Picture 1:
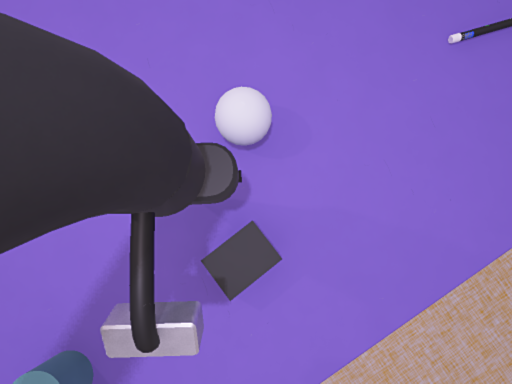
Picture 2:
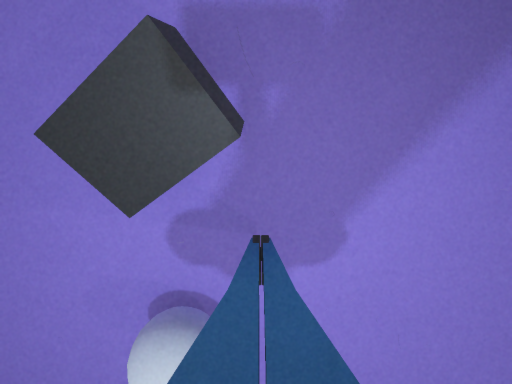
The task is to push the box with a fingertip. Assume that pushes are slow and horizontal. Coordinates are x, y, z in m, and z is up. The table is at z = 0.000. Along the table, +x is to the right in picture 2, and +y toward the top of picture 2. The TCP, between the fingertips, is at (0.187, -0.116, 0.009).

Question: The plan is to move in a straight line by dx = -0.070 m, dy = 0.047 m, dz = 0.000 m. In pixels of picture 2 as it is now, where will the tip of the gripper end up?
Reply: (137, 174)

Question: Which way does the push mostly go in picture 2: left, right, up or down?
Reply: left

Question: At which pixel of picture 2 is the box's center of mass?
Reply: (151, 126)

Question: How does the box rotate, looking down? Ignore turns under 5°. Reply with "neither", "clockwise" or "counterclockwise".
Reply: clockwise

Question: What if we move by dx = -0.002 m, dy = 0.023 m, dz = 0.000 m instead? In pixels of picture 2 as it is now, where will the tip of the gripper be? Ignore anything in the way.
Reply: (257, 210)
